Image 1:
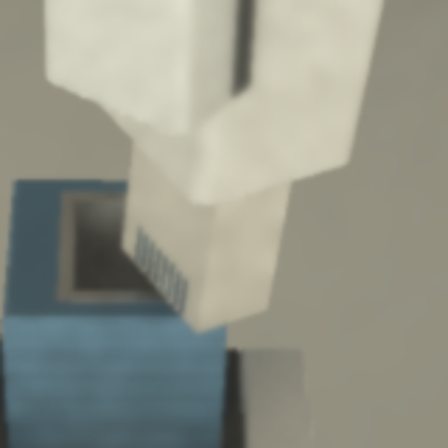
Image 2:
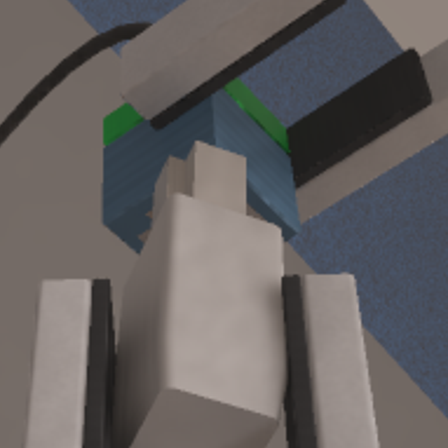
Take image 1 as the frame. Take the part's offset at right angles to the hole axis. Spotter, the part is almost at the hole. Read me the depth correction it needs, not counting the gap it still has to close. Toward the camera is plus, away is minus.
-4.9 mm
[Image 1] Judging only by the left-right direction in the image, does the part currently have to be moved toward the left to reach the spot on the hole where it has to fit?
Yes
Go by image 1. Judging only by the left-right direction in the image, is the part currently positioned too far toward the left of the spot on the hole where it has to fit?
No
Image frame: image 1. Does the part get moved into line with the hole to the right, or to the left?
left
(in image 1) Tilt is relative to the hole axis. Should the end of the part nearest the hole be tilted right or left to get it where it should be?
right
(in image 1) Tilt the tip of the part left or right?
Right
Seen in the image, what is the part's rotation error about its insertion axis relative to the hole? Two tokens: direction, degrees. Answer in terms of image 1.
anticlockwise 30
